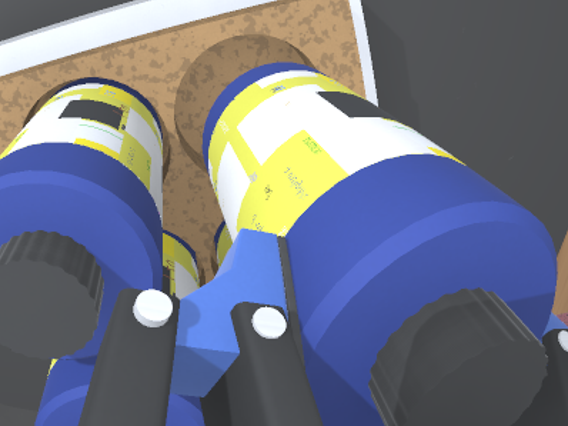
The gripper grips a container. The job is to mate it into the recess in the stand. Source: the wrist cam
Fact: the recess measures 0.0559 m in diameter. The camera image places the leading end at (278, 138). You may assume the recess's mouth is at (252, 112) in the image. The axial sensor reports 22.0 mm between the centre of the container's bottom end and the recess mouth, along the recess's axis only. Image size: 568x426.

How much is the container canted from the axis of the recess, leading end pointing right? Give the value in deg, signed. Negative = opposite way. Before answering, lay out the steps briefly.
Leading end at (278, 138)
50 mm back along its center line: (334, 208)
If it were straight, that would be at (322, 205)
The difference has a component of 11.8 px right
At about 4.0 px/mm, that's 11.8 / 4.0 = 3.0 mm
Its back end leans asin(3.0 / 50) = 3° that way, so its leading end points left
Answer: -3
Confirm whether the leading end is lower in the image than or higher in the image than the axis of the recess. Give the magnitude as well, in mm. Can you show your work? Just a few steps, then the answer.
Leading end at (278, 138), recess at (252, 112)
Gap along the axis ≈ 22.0 mm
Pushed straight in, it lands at (265, 119)
Its miss has a component of 7.0 px down in the image
Scale that way ≈ 2.72 px/mm
Offset = 7.0 / 2.72 = 2.6 mm
Answer: 2.6 mm lower
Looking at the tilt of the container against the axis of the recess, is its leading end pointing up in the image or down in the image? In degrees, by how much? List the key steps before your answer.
Leading end at (278, 138)
50 mm back along its center line: (334, 208)
If it were straight, that would be at (322, 205)
The difference has a component of 2.8 px down in the image
At about 3.98 px/mm, that's 2.8 / 3.98 = 0.7 mm
Its back end leans asin(0.7 / 50) = 1° that way, so its leading end points up in the image
Answer: 1° up
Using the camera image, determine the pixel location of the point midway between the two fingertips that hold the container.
(389, 281)
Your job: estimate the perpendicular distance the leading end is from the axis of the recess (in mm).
5.8
